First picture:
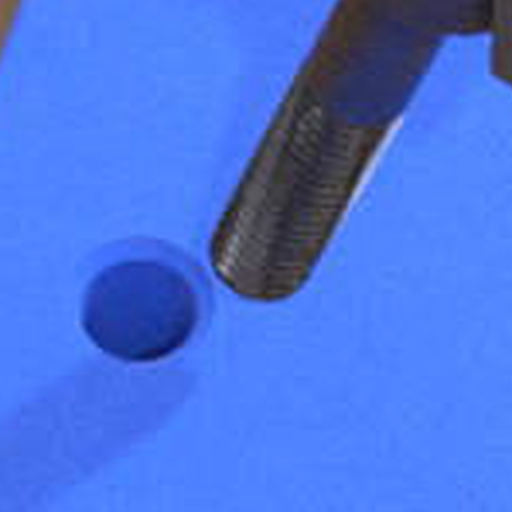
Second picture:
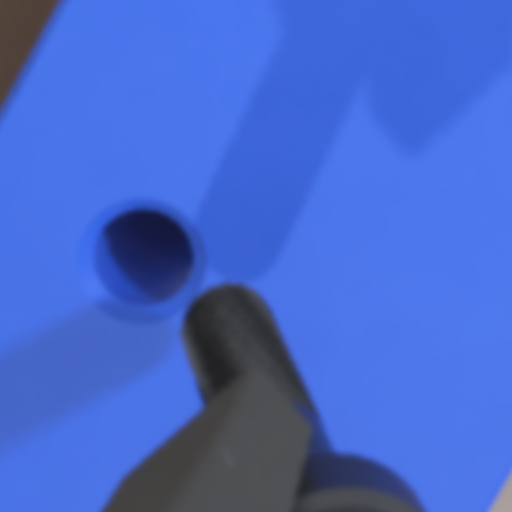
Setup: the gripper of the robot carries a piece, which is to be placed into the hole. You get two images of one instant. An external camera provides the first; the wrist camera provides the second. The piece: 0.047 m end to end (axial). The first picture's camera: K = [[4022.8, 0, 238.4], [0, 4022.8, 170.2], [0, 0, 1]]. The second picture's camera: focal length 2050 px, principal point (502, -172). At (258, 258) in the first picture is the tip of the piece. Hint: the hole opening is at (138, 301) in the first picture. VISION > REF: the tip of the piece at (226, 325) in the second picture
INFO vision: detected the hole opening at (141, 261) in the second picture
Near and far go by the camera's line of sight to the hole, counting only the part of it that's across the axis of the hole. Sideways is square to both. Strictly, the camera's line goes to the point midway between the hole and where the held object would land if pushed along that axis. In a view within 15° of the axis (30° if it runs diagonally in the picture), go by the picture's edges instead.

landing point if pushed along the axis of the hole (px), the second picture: (236, 292)

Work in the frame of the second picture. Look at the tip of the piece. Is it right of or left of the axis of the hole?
right

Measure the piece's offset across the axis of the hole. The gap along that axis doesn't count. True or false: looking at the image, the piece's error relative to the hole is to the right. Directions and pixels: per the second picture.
True
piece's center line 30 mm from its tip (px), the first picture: (384, 32)
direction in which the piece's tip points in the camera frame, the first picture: [-0.28, 0.52, 0.81]
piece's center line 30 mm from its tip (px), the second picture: (289, 486)
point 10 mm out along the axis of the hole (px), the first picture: (139, 232)

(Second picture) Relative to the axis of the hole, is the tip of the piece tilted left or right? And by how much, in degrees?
left, 14°

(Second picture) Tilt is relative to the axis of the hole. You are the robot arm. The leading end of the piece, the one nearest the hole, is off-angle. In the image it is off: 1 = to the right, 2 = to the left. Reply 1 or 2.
2
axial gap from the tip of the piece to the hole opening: 8.2 mm
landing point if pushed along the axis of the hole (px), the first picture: (255, 315)
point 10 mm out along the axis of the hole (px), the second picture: (123, 300)
